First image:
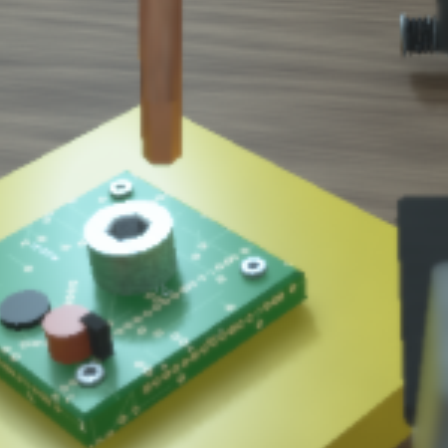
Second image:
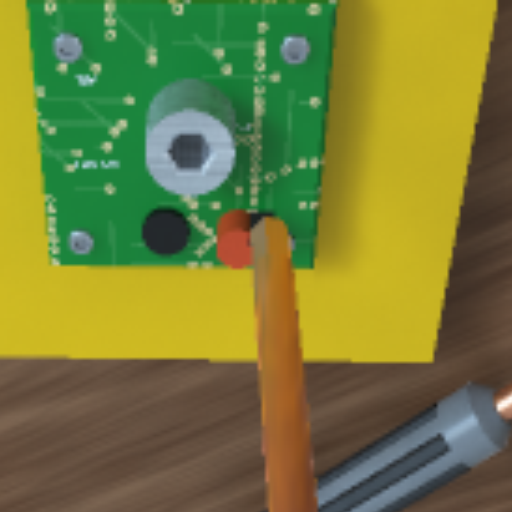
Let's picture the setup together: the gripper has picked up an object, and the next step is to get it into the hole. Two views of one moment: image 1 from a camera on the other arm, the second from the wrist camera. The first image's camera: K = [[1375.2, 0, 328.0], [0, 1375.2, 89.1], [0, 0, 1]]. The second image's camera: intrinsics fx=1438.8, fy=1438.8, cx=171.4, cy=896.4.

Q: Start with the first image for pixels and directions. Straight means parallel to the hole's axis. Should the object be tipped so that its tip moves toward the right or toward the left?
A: Its tip should move toward the right.
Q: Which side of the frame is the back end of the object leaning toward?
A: Right
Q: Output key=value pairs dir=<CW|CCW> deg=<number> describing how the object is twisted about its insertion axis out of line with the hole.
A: dir=CW deg=12
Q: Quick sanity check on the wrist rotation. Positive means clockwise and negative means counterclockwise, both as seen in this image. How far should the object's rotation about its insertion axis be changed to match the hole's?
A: -12°
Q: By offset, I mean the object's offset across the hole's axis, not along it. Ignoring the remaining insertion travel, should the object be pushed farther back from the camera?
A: Yes.
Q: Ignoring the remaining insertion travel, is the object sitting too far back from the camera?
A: No.
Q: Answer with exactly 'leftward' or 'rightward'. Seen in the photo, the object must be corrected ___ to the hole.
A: leftward
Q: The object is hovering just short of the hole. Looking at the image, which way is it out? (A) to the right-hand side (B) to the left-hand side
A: A
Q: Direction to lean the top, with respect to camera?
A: Toward the camera.
